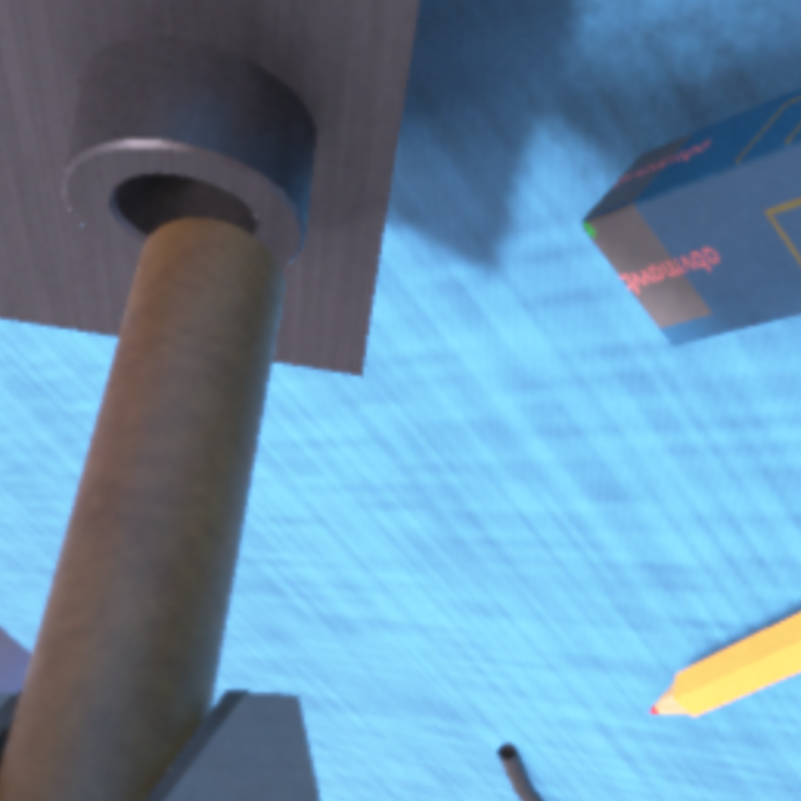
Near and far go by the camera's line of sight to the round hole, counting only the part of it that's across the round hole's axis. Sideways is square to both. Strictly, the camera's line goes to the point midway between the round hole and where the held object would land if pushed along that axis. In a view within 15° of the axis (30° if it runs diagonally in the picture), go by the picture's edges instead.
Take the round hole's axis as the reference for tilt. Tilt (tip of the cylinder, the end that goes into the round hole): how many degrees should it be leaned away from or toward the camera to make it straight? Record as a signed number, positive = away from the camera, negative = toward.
-20°

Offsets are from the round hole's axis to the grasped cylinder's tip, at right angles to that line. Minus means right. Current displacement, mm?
-2.7 mm

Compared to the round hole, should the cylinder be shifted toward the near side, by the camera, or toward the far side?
Toward the far side, 6.0 mm.

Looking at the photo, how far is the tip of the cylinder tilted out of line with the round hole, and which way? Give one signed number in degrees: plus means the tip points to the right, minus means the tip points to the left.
3°

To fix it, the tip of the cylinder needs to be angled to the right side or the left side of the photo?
It needs to be angled to the left side.

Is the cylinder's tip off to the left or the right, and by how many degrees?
The right, 3°
